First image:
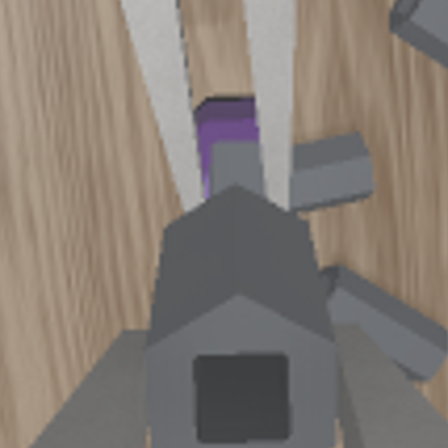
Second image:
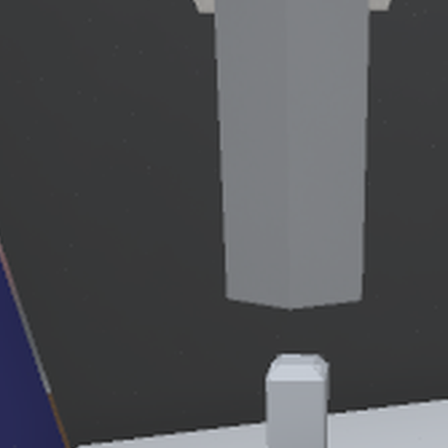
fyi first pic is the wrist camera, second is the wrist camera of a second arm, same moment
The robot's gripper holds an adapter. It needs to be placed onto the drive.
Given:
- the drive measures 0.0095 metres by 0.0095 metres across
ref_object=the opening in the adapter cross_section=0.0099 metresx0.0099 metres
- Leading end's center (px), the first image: (237, 263)
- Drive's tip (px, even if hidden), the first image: (240, 266)
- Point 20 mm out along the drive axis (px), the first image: (242, 310)
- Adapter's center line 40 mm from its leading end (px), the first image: (241, 368)
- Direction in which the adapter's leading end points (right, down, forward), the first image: [-0.02, -0.36, 0.93]
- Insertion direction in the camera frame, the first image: [-0.02, -0.36, 0.93]
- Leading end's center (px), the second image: (297, 291)
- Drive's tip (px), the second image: (297, 359)
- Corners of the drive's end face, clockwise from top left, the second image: (276, 352), (323, 353), (319, 367), (271, 366)
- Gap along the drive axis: 11.9 mm
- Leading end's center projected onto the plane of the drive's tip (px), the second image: (297, 367)
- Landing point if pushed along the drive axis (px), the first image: (237, 239)
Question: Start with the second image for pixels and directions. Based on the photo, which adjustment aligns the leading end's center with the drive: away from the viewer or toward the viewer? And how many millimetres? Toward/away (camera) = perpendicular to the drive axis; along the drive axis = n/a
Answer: Away, 4.0 mm
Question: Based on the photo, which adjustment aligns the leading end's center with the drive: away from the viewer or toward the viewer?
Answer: Away
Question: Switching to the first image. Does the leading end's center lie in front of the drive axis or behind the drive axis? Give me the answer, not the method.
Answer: In front
